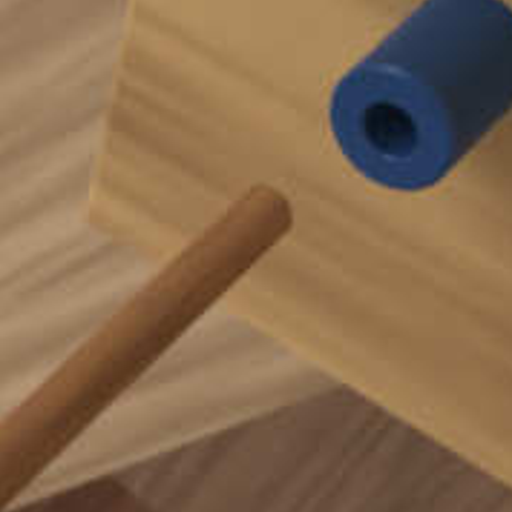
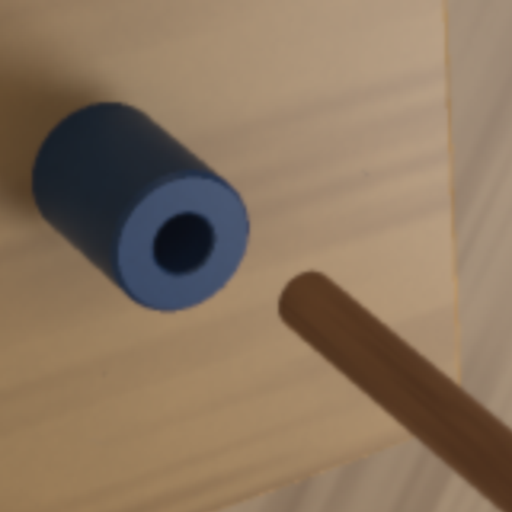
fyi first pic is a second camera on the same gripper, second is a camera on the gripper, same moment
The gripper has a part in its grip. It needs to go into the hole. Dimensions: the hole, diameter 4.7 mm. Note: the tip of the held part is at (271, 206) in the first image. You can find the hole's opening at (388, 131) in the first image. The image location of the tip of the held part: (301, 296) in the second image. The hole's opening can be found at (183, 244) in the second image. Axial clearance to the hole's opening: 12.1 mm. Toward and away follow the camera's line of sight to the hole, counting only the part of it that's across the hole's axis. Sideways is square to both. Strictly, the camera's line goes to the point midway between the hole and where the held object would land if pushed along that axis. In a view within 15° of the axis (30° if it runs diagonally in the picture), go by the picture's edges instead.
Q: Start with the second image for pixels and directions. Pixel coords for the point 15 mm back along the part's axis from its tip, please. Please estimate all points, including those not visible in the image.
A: (419, 396)
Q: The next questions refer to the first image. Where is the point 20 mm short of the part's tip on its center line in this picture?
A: (116, 354)
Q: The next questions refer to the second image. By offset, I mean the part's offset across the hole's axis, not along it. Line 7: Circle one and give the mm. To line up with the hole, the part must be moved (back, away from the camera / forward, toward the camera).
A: Forward, toward the camera, 0.8 mm
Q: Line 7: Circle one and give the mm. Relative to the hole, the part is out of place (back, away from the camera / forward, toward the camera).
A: Back, away from the camera, 0.8 mm
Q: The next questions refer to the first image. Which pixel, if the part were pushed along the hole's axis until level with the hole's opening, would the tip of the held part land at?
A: (357, 124)
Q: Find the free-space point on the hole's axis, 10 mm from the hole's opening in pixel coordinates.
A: (318, 199)
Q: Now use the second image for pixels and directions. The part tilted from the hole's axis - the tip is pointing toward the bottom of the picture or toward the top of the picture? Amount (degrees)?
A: 0°
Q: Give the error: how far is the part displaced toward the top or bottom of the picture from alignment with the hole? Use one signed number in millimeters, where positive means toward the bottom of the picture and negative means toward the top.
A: -2.6 mm
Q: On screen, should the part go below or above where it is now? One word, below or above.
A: below
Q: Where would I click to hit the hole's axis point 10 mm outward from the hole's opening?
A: (254, 305)
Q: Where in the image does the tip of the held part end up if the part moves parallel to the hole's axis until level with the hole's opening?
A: (214, 222)
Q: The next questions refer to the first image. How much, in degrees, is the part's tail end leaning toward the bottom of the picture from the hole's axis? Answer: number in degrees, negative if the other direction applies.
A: 0
